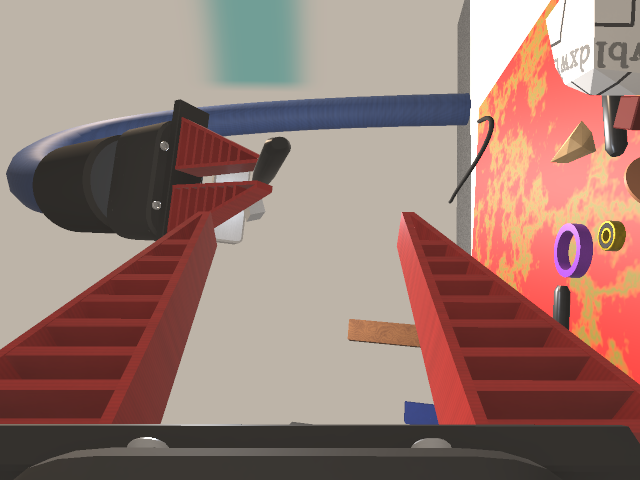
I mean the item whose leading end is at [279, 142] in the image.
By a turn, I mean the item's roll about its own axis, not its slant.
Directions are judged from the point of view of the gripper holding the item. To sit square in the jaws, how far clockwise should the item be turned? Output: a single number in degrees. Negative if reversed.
-20
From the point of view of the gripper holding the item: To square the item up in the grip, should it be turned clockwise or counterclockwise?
counterclockwise
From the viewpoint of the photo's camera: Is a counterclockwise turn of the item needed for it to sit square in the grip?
no
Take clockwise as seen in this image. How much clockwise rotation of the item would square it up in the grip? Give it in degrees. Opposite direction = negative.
20
